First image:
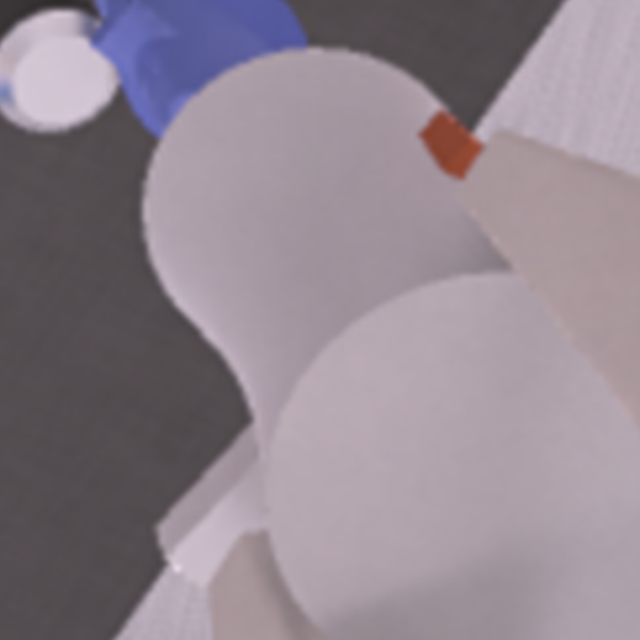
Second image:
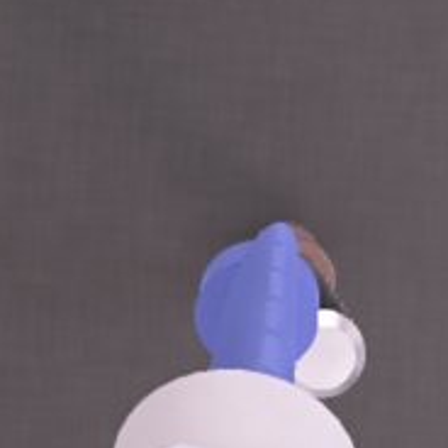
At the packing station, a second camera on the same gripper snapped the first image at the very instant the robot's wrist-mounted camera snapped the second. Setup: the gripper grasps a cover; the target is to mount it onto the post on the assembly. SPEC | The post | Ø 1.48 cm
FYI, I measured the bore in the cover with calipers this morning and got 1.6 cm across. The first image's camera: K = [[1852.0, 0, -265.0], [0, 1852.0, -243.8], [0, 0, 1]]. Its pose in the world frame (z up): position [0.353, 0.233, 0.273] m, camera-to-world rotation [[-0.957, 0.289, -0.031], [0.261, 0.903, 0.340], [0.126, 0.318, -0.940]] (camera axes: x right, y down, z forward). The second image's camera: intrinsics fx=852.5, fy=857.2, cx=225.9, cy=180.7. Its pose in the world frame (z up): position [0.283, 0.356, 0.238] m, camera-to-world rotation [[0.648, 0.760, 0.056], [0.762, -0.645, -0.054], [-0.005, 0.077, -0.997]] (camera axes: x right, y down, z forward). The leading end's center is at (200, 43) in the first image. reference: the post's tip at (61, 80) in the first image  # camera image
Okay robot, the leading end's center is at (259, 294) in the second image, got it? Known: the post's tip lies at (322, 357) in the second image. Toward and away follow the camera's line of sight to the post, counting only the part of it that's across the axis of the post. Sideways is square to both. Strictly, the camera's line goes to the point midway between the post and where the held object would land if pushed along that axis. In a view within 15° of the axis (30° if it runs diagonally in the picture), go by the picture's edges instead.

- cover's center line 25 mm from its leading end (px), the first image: (252, 121)
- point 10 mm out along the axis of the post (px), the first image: (89, 127)
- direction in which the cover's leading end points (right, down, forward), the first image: [0.05, -0.14, 0.99]
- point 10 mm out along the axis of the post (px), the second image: (329, 376)
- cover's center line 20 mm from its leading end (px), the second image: (251, 358)
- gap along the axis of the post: 2.5 mm
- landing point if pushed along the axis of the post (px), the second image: (259, 291)
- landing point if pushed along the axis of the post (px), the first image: (192, 32)

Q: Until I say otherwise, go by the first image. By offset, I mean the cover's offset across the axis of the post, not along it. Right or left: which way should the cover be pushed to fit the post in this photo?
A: It should be pushed to the left.

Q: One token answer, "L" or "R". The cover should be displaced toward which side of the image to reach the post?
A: L

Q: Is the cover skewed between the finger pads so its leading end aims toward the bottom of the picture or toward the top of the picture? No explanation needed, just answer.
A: down

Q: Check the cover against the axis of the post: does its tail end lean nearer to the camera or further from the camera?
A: nearer

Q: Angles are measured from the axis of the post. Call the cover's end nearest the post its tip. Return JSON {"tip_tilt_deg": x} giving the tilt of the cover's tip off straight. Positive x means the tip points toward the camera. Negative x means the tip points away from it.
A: {"tip_tilt_deg": -14}

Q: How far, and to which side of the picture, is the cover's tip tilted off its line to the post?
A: 2° to the right

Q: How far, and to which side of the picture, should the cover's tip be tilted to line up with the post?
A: 2° to the left
